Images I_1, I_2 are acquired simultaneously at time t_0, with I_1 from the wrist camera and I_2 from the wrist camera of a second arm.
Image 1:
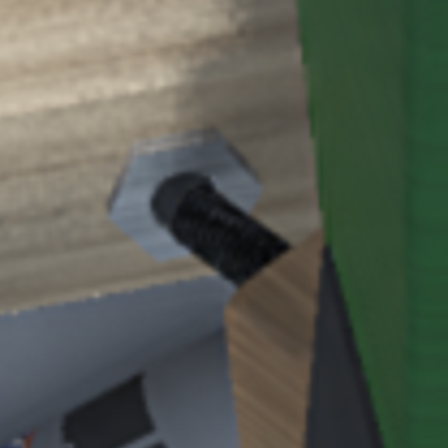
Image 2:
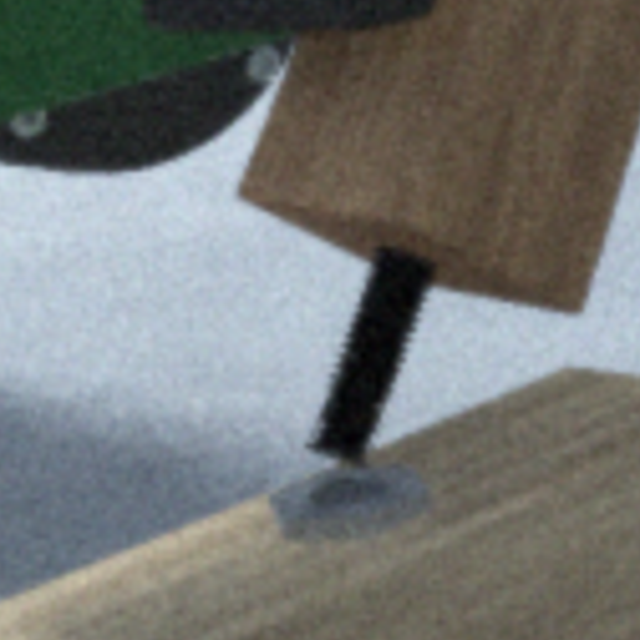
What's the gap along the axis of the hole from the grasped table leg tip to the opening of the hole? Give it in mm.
2.8 mm
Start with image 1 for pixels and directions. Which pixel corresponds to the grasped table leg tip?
[190, 212]
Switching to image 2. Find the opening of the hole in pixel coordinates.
[347, 491]
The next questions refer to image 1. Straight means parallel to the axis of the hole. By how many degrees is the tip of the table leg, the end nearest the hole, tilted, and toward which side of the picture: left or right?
34° to the left
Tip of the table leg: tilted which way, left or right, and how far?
34° to the left
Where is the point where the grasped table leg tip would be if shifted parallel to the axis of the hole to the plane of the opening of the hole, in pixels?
[186, 192]
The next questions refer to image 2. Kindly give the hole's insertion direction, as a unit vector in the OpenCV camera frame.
[0.14, 0.98, 0.17]
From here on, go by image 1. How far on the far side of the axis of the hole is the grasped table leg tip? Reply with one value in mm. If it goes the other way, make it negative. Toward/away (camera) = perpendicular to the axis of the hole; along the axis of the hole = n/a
-1.2
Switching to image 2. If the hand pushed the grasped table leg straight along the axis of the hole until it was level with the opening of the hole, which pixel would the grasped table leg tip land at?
[340, 488]
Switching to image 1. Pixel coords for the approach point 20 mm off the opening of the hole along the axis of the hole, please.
[214, 354]
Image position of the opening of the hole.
[185, 203]
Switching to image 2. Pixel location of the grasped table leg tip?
[335, 458]
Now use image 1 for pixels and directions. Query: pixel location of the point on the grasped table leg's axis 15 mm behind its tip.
[304, 296]
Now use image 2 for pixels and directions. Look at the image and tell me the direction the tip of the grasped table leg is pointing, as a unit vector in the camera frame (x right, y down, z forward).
[-0.33, 0.93, -0.19]
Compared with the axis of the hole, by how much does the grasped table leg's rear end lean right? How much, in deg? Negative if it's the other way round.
28
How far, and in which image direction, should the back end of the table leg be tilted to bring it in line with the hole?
28° to the left
